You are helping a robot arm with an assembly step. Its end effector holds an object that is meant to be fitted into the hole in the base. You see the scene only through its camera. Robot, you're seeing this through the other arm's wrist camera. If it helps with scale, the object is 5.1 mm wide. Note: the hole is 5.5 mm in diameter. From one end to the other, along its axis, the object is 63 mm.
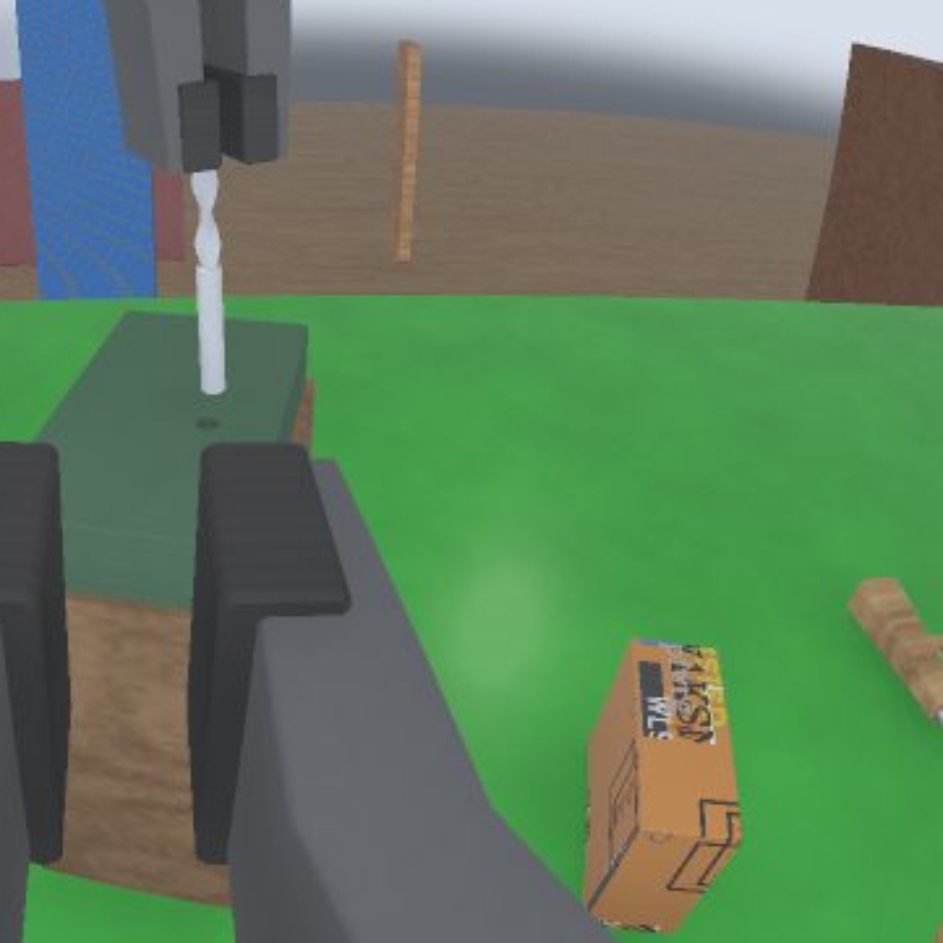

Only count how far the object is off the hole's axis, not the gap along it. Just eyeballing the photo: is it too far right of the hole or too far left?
It's too far right.
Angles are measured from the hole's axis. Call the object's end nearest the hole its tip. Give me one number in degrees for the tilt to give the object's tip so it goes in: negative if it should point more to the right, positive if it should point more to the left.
+2°
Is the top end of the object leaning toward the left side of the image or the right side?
Left side
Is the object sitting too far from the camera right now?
No
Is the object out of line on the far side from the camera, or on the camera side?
On the camera side, 2.7 mm.
